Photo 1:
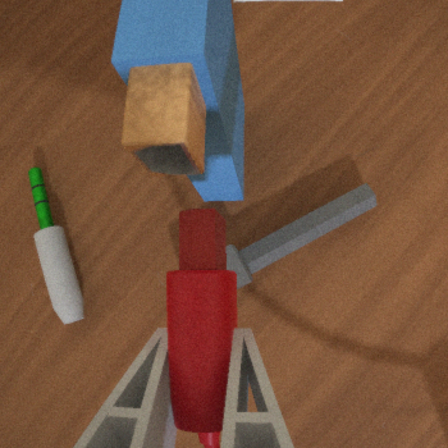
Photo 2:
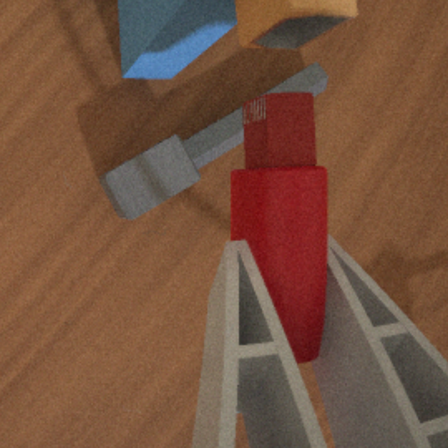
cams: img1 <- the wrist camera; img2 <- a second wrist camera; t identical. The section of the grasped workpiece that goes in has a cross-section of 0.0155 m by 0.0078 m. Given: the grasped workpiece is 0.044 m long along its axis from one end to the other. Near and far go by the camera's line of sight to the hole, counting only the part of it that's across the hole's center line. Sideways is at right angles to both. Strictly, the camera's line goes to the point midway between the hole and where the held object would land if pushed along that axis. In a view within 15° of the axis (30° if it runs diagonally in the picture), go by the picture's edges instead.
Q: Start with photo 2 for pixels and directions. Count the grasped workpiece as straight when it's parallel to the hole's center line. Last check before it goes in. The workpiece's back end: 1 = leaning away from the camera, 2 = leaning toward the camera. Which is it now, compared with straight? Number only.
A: 1

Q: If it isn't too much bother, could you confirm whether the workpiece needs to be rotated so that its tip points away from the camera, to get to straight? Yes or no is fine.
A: Yes

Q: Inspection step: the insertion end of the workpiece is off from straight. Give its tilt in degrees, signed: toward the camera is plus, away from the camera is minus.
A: 2°

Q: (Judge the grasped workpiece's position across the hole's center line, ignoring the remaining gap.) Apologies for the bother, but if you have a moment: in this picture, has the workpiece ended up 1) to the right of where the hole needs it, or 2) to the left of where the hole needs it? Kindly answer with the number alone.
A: 2

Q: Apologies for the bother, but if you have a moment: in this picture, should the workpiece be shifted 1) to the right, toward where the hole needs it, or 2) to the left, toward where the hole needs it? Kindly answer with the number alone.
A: 1

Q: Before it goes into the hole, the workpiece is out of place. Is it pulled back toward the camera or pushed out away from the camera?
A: Pushed out
